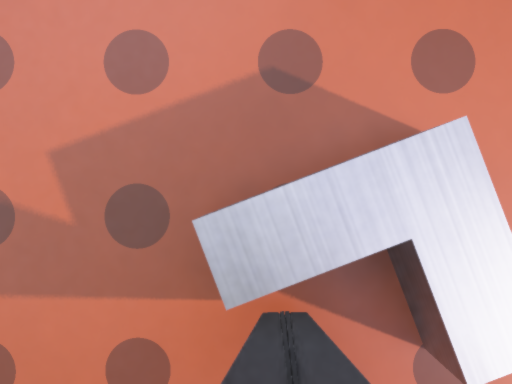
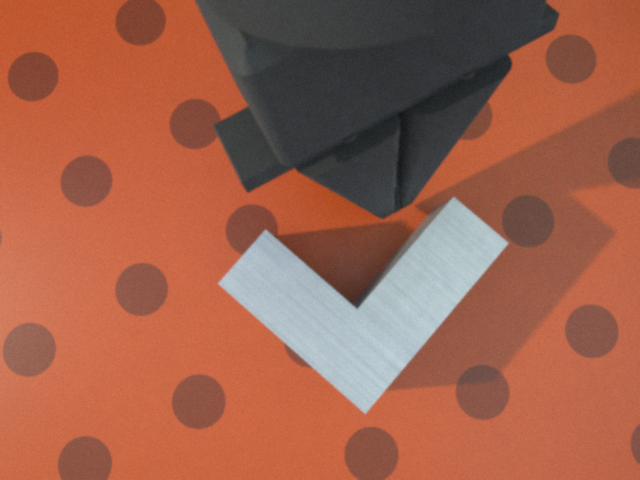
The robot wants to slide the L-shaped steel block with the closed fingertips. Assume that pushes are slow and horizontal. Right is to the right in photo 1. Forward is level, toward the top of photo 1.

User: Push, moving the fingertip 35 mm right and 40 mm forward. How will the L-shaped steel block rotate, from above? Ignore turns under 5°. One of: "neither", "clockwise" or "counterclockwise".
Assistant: clockwise
